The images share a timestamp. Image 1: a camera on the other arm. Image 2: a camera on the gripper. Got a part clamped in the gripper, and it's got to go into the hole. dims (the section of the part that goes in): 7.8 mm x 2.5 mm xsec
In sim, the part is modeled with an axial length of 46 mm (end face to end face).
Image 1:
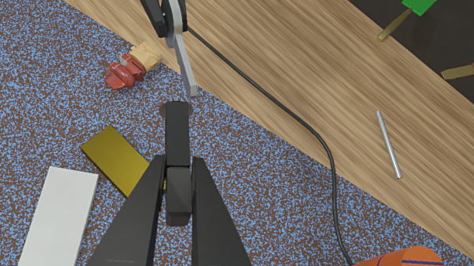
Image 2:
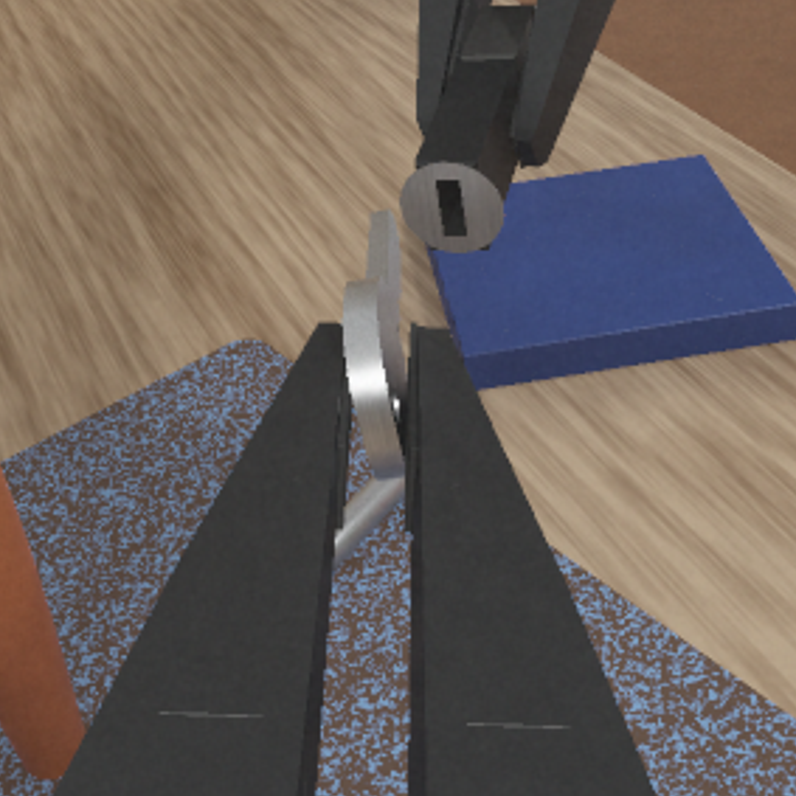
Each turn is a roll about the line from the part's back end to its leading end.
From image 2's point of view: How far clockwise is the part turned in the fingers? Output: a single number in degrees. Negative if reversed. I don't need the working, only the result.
-14
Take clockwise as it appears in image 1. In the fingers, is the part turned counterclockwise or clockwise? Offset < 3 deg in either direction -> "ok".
Clockwise
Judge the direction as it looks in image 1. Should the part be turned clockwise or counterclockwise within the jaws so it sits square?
Counterclockwise
